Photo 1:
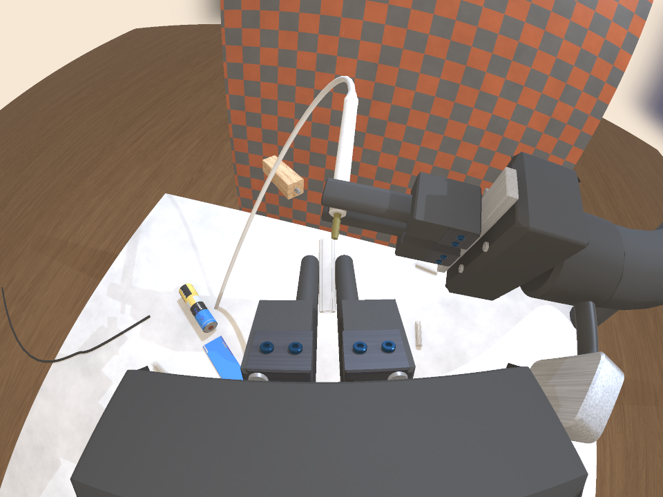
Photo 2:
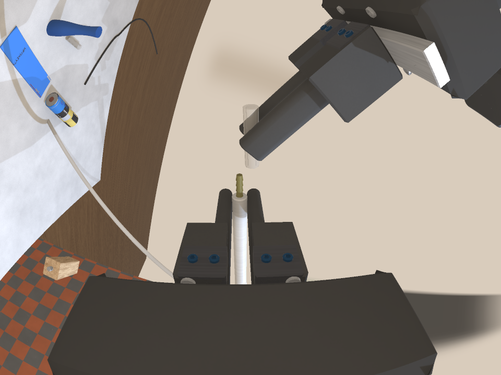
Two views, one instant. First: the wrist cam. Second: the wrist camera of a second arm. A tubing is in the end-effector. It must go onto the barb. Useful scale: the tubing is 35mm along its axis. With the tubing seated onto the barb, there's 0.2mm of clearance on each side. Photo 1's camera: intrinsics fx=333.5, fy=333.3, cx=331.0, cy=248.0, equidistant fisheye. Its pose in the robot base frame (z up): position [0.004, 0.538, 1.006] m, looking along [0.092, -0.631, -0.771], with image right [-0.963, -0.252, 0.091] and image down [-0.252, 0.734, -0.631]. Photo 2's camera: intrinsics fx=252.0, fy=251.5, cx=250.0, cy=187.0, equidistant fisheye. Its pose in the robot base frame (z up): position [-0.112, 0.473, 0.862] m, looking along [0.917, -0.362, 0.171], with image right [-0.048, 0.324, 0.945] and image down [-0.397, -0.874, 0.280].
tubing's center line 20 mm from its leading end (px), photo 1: (327, 280)
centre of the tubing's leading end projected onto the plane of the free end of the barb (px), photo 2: (251, 171)
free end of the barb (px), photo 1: (334, 238)
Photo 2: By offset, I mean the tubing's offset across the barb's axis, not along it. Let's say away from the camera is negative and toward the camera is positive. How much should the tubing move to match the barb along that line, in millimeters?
+3.6 mm
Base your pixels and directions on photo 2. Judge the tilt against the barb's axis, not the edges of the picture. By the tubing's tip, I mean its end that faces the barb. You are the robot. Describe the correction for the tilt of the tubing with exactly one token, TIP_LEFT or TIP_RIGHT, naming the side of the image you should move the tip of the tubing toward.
TIP_LEFT
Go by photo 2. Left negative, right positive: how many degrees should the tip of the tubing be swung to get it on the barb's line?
-2.4°
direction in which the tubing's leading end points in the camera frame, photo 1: [-0.01, -0.95, 0.32]
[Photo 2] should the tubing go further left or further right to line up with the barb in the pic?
further left
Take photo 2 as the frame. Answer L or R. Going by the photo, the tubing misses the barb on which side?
R
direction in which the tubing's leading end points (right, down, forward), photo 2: [0.02, 0.77, 0.64]
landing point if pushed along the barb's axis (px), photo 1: (327, 232)
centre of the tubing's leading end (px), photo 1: (326, 240)
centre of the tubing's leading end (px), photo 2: (252, 165)
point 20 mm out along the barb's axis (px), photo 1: (329, 275)
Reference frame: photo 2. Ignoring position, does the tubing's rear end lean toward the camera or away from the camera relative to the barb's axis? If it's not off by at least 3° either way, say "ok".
toward
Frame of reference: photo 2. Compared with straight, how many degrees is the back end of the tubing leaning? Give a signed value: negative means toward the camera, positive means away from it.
-7.3°
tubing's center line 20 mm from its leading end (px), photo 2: (251, 133)
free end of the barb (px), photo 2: (239, 174)
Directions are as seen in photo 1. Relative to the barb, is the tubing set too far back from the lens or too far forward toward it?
Too far forward toward the lens, 7.0 mm.
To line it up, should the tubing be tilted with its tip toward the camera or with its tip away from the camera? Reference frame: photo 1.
Tilt it 2.3° with its tip away from the camera.
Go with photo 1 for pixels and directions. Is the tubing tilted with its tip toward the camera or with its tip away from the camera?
It's tilted 2.3° with its tip toward the camera.
